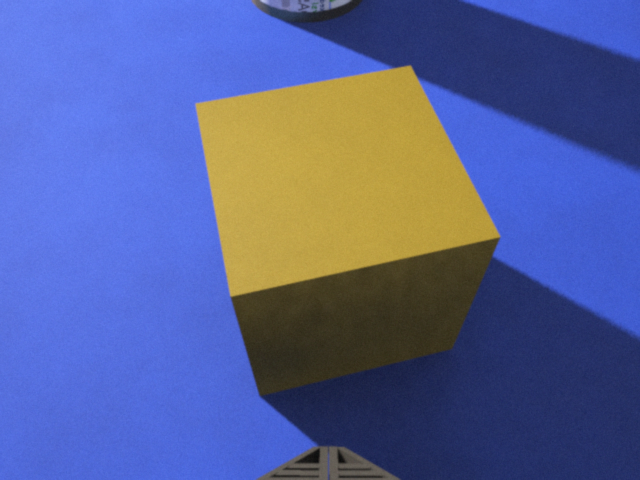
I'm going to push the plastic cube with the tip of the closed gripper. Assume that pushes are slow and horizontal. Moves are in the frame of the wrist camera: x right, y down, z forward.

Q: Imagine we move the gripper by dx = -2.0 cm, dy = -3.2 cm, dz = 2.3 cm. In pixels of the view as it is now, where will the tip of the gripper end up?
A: (247, 301)

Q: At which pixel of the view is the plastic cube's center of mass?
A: (333, 235)

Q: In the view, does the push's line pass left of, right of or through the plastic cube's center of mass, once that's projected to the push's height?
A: Left of it

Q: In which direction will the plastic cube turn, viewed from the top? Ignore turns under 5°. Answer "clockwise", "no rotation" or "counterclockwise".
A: clockwise
